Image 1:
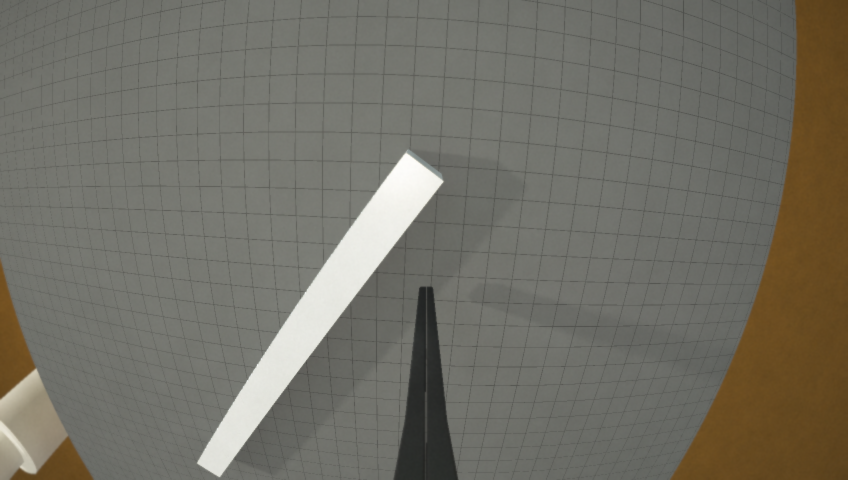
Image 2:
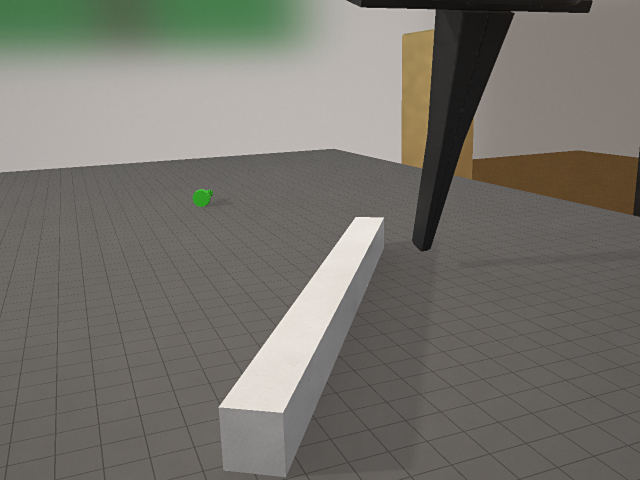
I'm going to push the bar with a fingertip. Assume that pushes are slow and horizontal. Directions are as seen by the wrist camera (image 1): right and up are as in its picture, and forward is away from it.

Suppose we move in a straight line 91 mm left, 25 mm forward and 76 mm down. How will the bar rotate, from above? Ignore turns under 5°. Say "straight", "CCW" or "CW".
straight
